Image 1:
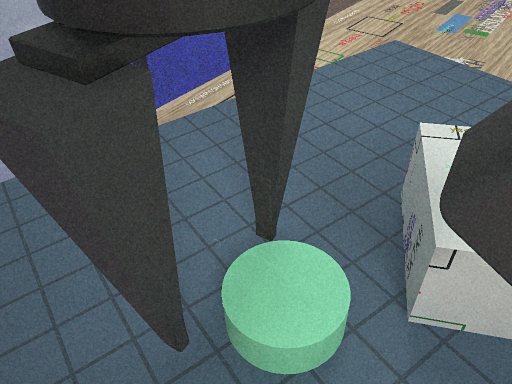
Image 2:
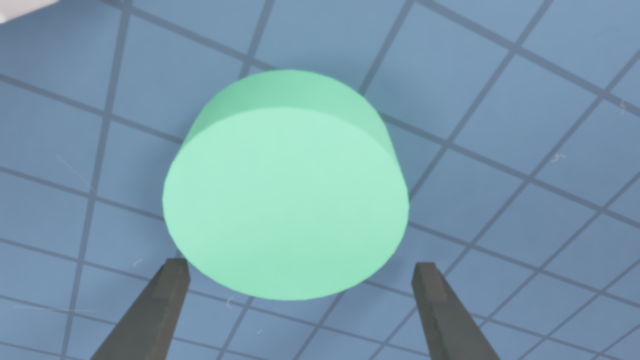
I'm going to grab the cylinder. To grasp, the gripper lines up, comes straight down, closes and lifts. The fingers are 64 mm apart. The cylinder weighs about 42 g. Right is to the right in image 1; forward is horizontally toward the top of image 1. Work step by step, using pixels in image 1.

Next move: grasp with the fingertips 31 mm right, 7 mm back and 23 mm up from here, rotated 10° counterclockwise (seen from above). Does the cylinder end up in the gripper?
Open fingertips: (269, 326) and (318, 211)
Their height above the table: 31 mm
Way in: clear.
Between the pads: nothing. They close 10 mm short of it.
Answer: No.
